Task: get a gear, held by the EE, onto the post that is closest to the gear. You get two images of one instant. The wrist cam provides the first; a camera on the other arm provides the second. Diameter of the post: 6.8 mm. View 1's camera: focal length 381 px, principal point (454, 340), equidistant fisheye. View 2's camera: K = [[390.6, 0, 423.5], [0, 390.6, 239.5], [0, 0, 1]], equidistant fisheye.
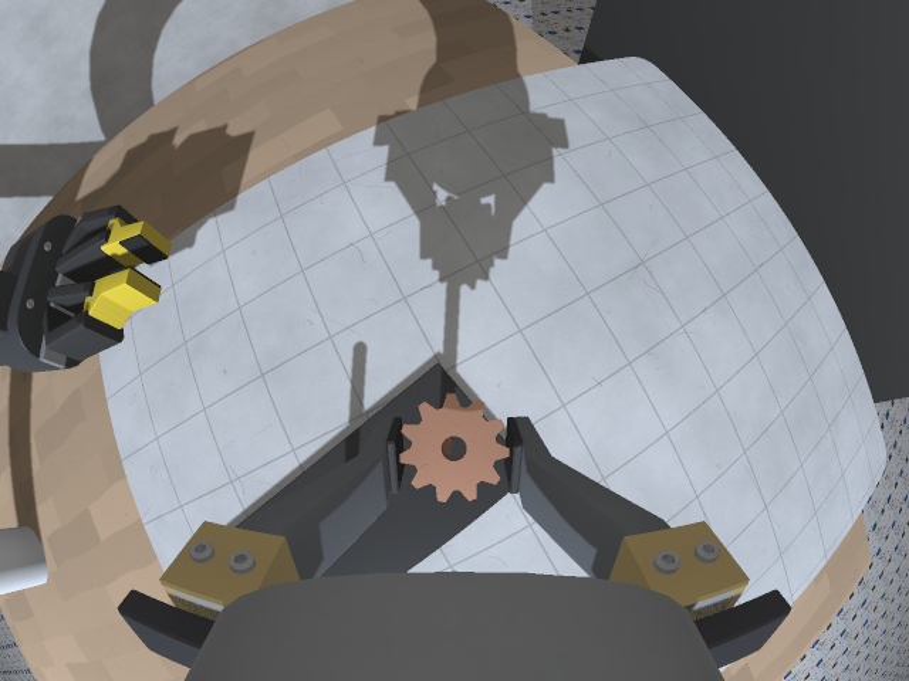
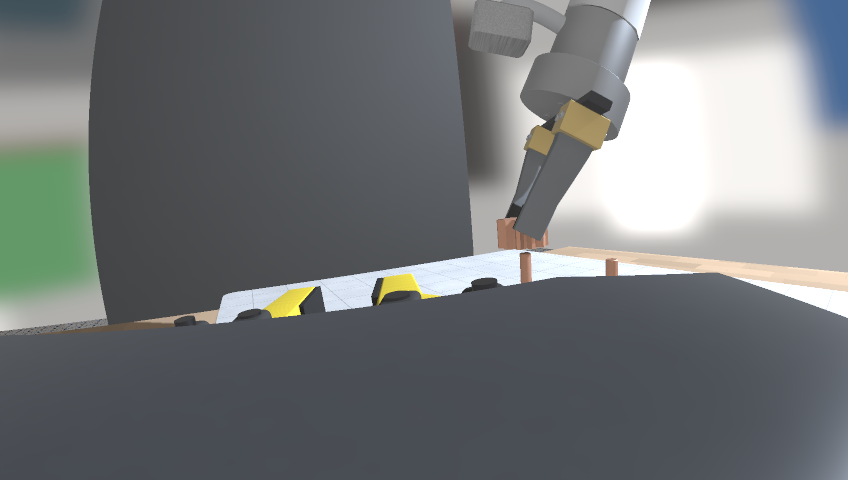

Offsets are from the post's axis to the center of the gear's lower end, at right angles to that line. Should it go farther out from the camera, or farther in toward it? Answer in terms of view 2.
Farther in toward the camera, 3.9 mm.
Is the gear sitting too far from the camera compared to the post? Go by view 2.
Yes
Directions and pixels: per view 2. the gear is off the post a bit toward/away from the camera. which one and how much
away, 3.9 mm
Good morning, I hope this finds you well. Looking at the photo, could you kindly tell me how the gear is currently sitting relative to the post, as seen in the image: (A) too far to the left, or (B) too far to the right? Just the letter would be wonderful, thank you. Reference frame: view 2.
A
